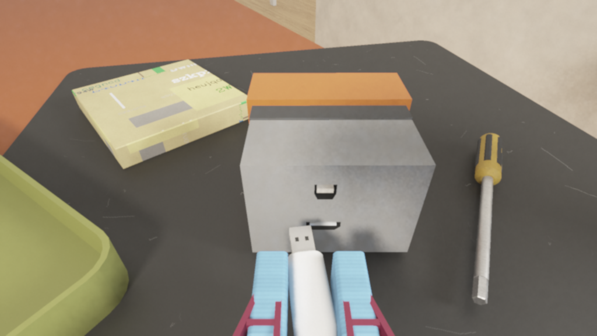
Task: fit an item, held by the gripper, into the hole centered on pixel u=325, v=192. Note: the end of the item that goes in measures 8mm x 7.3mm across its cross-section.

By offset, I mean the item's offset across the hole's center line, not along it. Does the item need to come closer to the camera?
Yes.
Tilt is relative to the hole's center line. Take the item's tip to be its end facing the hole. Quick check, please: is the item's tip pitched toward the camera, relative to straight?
Yes
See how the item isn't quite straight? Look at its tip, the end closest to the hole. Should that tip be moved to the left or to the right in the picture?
Right
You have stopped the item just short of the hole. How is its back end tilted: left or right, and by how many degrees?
Right, 7°
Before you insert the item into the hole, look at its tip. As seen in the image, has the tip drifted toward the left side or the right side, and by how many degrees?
The left side, 7 degrees
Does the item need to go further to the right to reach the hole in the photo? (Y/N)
Y
